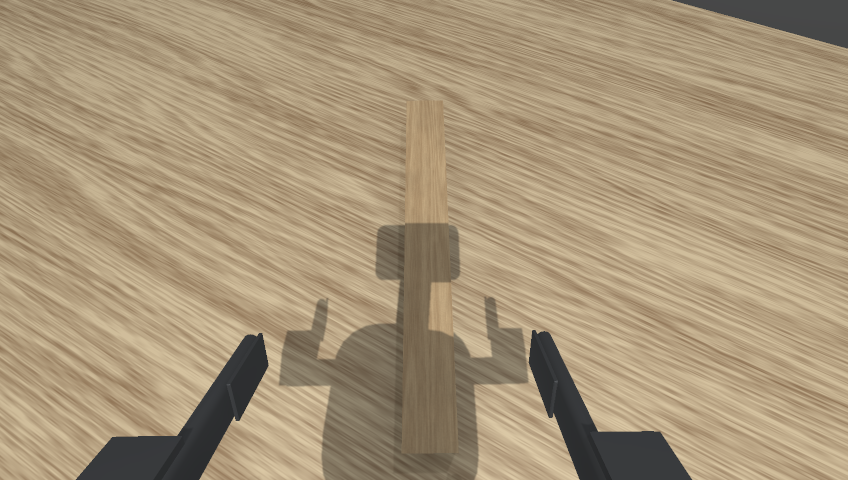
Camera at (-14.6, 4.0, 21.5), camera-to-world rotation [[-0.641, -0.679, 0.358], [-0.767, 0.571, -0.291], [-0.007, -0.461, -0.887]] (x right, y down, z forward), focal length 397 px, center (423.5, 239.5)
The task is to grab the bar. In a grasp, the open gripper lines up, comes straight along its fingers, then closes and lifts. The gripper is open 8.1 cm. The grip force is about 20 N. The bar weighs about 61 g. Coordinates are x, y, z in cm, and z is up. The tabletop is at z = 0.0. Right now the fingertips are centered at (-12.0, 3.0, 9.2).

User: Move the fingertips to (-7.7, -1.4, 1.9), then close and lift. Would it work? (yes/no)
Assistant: yes

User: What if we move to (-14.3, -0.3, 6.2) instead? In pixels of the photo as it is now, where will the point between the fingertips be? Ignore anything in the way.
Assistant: (510, 354)

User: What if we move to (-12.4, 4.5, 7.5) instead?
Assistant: (372, 398)

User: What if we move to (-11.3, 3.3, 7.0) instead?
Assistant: (385, 351)

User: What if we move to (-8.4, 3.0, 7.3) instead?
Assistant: (343, 286)
